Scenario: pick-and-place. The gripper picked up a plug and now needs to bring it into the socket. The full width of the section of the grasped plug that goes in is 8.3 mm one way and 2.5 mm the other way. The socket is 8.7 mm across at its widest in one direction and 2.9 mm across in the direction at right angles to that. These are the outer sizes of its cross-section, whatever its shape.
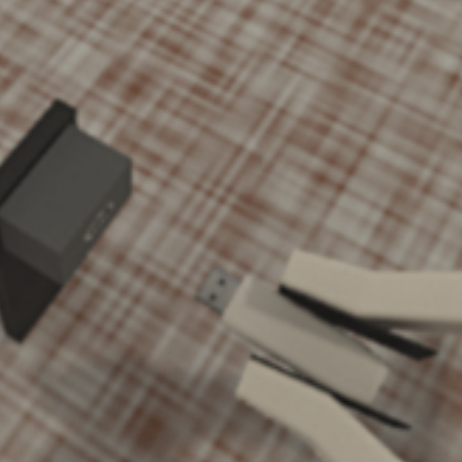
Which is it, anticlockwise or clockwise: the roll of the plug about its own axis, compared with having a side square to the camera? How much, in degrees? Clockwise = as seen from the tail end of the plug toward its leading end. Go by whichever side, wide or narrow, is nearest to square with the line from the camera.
Can't tell exactly from this view: somewhere between 31 deg clockwise and 3 deg anticlockwise. A closer look or another angle would help.
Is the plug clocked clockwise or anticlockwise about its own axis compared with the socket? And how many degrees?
Unclear from this view: probably between 9 deg clockwise and 24 deg anticlockwise. I'd look again from closer, or from another side.
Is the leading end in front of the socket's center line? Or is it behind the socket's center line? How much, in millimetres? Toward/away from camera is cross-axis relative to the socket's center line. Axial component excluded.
Unclear from this view: somewhere between 9 mm in front and 1 mm behind. I'd look again from closer, or from another side.
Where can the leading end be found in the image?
[204, 282]
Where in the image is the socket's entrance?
[99, 221]
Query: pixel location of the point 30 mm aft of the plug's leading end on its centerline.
[334, 360]
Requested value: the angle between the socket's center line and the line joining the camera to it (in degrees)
74 deg
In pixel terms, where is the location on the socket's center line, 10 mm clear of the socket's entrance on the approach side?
[137, 244]
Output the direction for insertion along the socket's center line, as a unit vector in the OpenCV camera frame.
[-0.83, -0.46, 0.32]
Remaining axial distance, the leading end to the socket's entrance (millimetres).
27 mm
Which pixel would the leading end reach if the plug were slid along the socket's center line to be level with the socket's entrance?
[99, 218]
